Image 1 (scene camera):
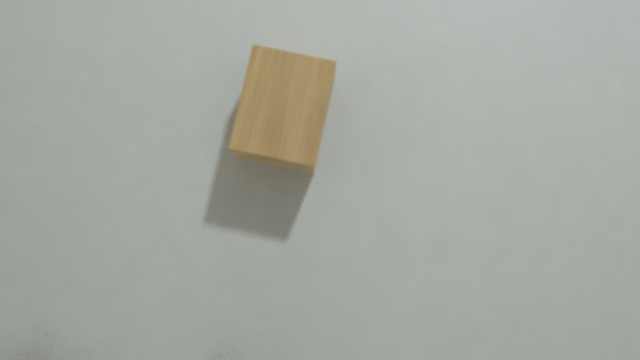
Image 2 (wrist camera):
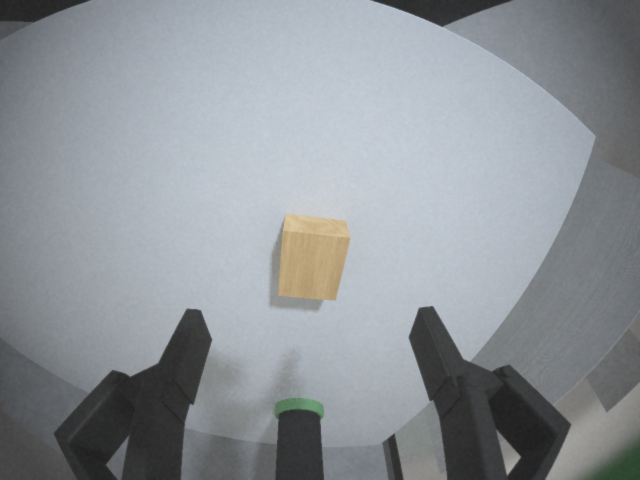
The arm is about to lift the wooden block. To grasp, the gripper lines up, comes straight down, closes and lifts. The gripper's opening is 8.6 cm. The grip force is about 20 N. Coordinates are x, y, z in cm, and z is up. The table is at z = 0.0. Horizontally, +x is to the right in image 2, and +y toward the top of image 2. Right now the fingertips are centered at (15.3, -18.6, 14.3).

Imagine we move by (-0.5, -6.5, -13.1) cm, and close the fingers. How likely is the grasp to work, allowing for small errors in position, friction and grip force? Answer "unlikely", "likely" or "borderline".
likely

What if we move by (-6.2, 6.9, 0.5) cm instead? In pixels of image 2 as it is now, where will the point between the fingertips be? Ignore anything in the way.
(105, 171)

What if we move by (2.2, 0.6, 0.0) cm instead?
(366, 315)

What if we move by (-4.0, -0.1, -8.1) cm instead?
(248, 234)

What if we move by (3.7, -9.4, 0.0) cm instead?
(369, 413)

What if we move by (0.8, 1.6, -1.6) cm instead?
(327, 272)

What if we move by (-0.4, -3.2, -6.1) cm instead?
(303, 290)

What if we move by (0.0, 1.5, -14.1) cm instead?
(308, 181)

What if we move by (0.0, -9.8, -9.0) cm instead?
(311, 324)
